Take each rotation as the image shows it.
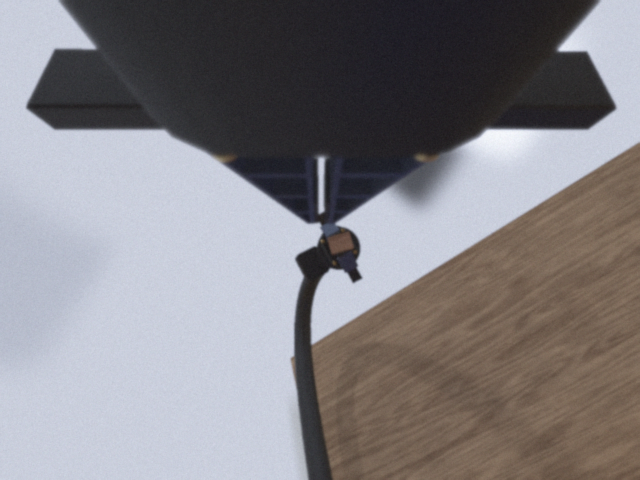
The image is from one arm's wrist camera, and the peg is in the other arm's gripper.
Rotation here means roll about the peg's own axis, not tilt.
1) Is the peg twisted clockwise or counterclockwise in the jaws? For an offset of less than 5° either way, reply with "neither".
Clockwise
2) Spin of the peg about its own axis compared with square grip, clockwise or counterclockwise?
Clockwise
